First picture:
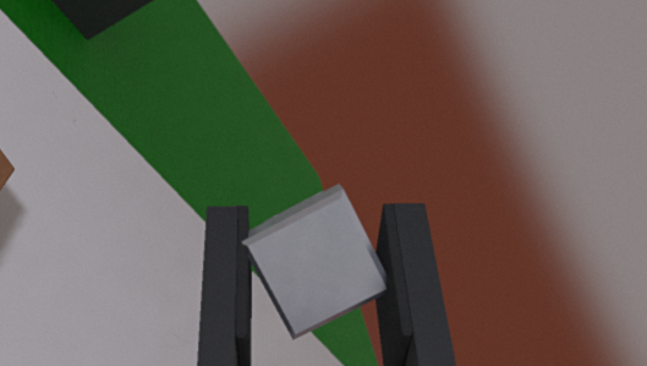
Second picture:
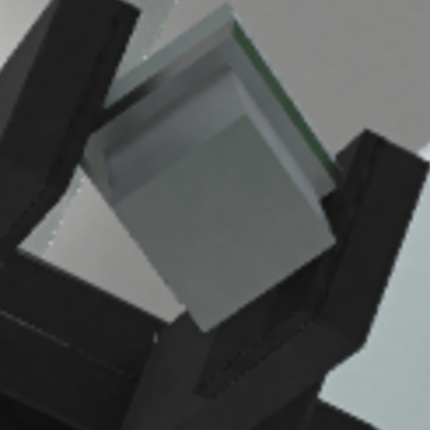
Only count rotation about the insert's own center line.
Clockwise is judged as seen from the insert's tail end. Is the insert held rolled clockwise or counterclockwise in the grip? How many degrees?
Counterclockwise, 27°

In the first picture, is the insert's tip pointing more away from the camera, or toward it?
Away
